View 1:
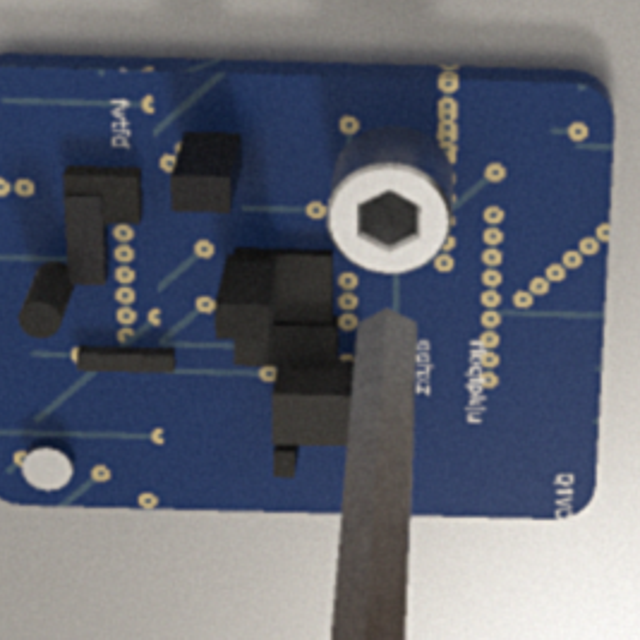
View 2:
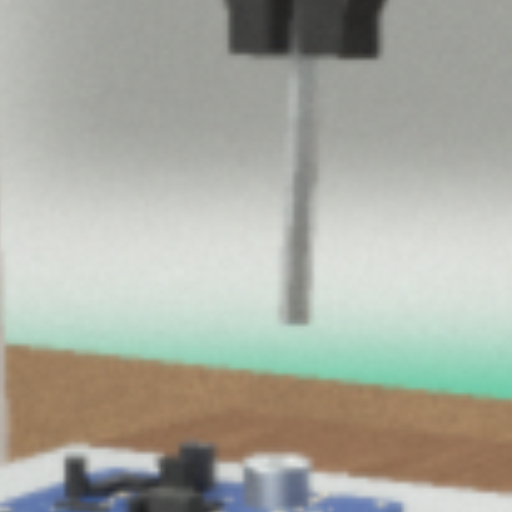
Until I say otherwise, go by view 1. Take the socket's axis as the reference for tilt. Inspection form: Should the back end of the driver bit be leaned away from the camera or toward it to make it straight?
The back end should be leaned 2° away from the camera.
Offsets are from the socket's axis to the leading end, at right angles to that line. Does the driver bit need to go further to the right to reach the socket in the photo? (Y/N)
N
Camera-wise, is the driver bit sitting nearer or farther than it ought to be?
nearer
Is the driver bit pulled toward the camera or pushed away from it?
pulled
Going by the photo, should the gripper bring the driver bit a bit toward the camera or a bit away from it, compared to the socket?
A bit away from the camera, 4.2 mm.
